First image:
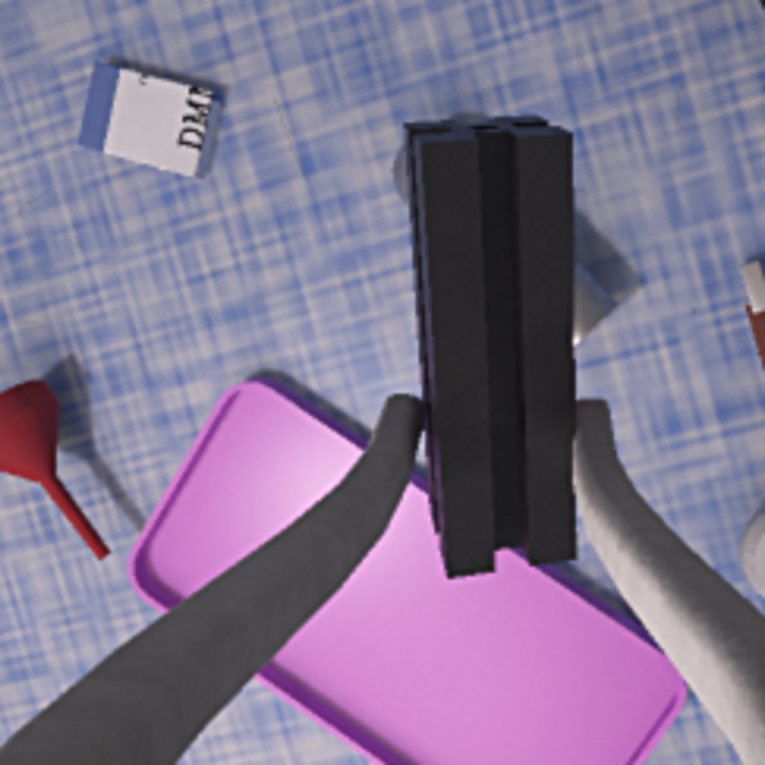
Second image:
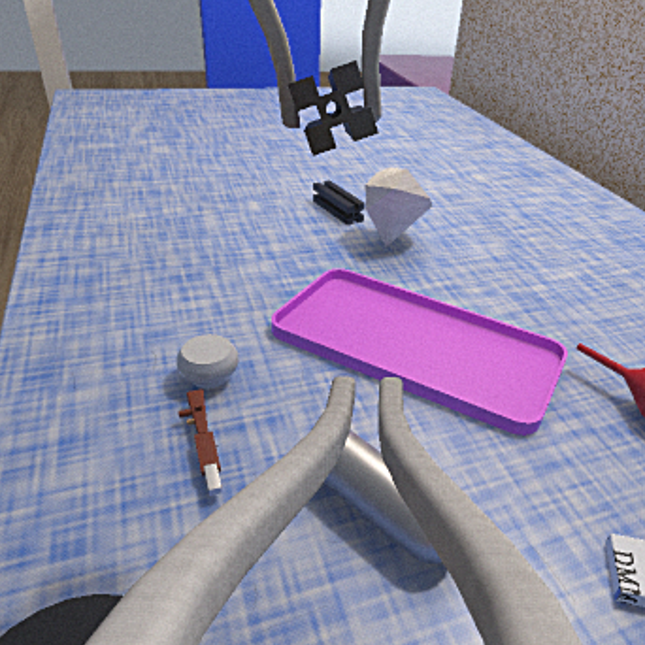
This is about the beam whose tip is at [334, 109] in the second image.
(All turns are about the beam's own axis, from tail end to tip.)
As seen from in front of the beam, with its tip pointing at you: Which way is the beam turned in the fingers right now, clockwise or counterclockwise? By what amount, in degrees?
counterclockwise, 14 degrees
